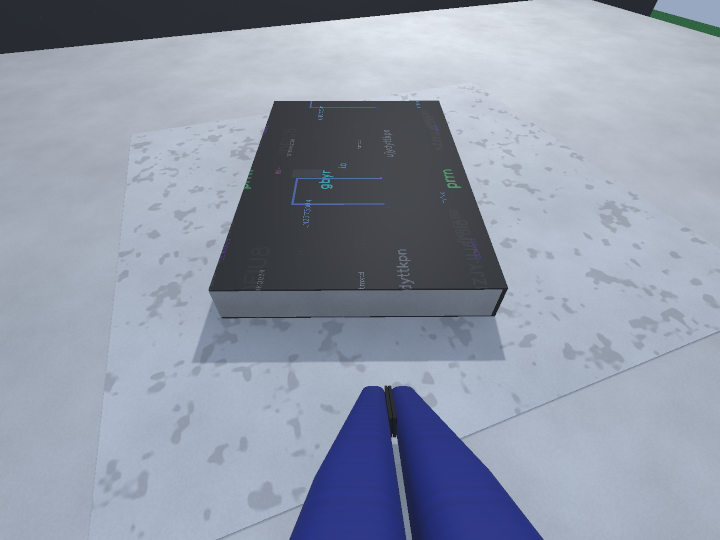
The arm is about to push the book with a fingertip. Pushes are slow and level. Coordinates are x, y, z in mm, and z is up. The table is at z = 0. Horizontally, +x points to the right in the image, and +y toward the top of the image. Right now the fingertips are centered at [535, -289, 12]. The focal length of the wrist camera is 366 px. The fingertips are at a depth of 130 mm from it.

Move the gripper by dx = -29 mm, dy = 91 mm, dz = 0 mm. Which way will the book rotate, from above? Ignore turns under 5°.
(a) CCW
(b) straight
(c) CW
c

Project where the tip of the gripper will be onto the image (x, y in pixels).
[322, 225]

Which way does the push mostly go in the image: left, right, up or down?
up

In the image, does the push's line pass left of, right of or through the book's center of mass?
Left of it
